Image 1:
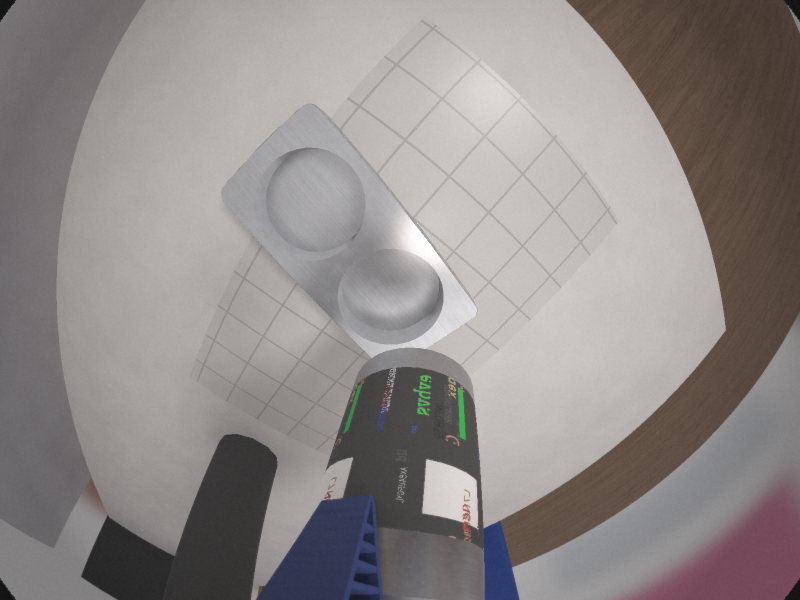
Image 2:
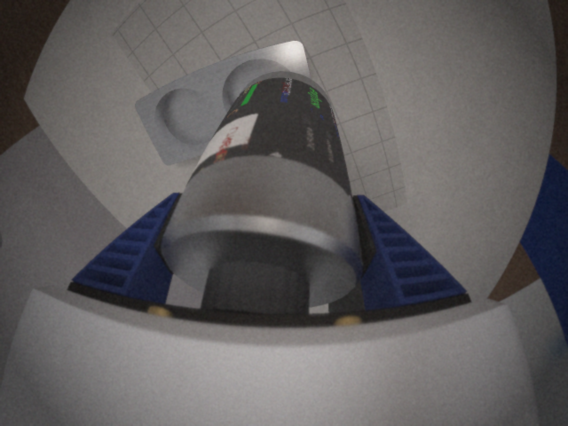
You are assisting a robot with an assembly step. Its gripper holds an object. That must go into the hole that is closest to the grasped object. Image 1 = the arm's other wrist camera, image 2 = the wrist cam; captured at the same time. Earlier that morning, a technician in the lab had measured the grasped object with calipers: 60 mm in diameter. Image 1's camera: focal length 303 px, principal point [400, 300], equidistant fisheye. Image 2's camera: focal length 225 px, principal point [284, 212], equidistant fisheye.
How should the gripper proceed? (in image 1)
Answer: Tilt the object's tail end 9 degrees right, pivoting on its leading end. Shift the object 9.4 mm left and 20.9 mm toward the camera. Then slide it straight in.
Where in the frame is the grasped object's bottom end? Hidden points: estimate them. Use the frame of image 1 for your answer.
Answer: [413, 392]
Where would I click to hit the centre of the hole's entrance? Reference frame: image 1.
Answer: [390, 300]
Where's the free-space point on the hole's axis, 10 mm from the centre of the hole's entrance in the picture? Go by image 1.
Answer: [390, 307]
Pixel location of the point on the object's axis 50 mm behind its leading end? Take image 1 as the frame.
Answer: [403, 477]
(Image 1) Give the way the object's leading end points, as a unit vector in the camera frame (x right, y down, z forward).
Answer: [0.11, -0.46, 0.88]
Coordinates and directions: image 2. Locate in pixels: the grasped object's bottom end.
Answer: [283, 116]
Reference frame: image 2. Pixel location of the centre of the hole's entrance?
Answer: [260, 97]
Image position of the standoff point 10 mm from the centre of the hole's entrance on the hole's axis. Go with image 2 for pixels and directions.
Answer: [258, 99]
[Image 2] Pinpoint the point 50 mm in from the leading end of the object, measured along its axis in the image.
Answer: [275, 166]
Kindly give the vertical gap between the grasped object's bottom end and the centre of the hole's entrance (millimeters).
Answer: 64.9 mm
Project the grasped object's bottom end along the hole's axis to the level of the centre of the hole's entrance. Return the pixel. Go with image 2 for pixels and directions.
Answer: [286, 95]
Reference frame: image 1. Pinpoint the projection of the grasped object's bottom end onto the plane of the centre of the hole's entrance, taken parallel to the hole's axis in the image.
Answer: [406, 326]
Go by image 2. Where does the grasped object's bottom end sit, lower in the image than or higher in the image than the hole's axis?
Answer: Higher
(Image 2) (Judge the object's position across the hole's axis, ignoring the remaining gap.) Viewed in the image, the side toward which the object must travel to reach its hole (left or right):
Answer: Left
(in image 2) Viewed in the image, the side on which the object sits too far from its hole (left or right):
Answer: Right
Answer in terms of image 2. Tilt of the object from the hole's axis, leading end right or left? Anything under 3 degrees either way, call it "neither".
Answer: neither
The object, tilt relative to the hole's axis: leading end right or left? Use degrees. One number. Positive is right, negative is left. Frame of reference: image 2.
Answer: 2
